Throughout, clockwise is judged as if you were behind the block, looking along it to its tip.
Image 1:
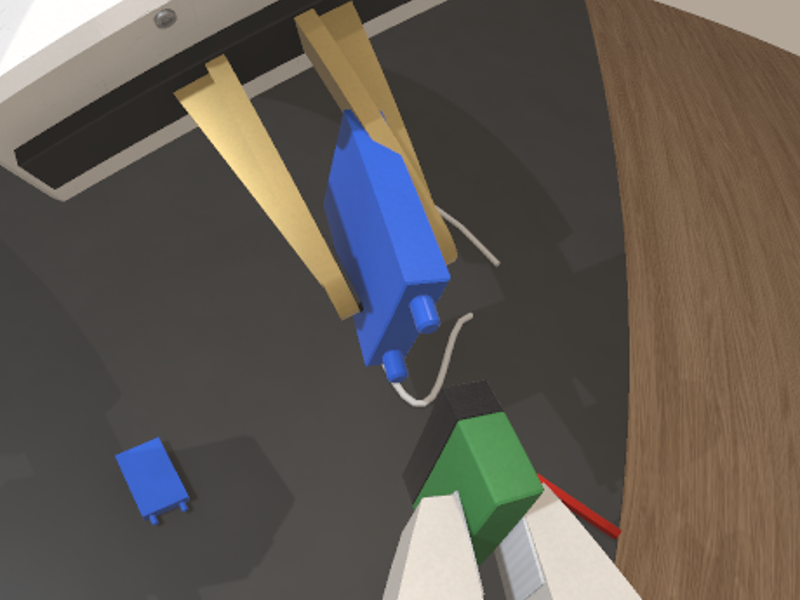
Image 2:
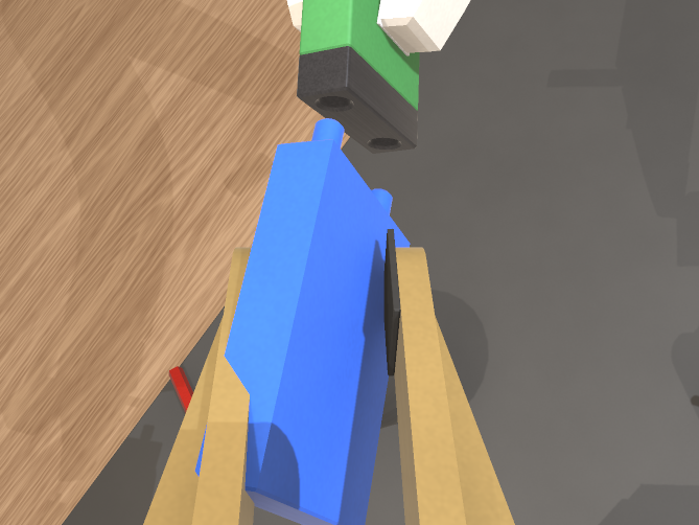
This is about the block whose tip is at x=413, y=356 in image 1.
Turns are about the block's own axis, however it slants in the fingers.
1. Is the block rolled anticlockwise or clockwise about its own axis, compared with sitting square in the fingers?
Anticlockwise
